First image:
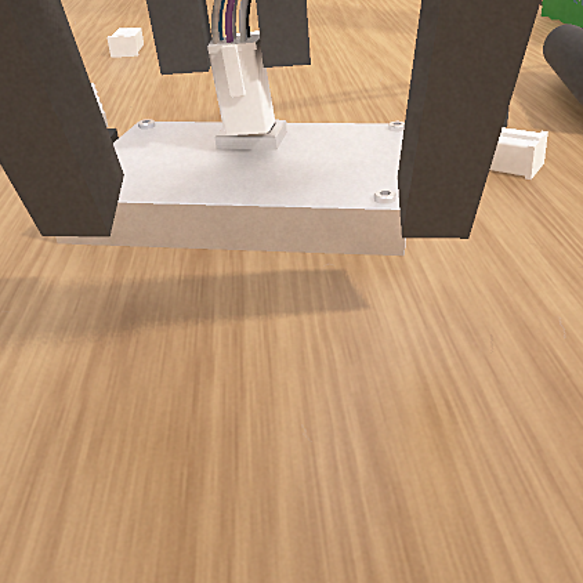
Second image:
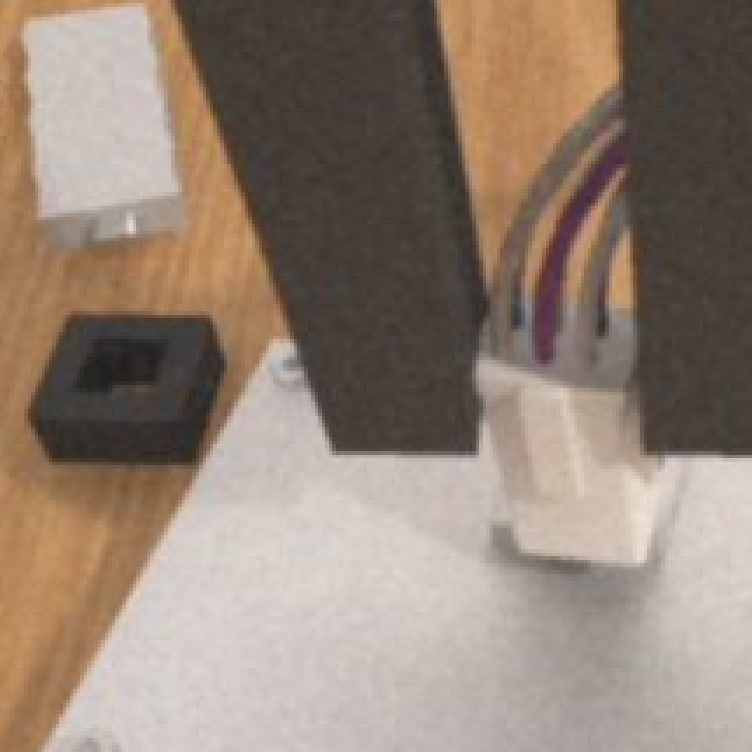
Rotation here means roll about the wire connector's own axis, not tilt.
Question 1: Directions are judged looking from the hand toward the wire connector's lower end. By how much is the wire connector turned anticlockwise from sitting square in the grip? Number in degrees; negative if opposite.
-10.7
